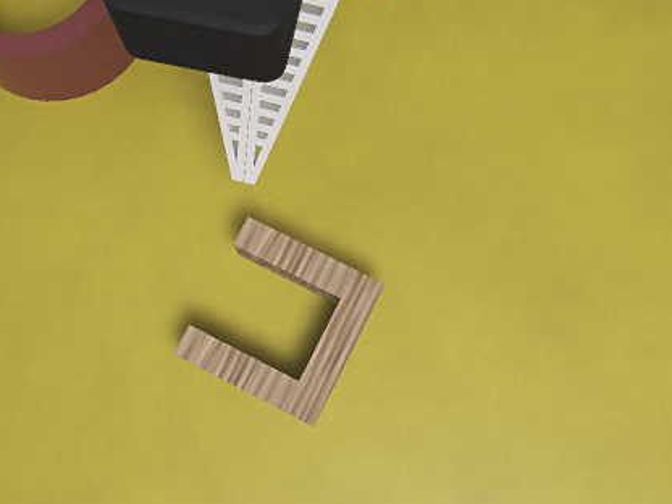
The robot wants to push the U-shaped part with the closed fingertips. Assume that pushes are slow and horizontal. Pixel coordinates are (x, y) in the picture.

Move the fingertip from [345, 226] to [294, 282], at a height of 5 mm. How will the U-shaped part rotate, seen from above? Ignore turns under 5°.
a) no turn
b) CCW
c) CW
b
